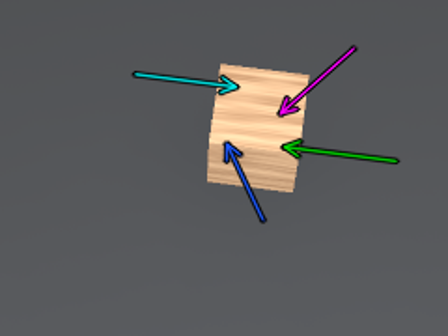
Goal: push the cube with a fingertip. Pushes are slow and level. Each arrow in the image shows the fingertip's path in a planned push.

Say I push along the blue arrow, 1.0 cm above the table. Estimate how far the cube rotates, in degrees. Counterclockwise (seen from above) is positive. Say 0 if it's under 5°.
-35
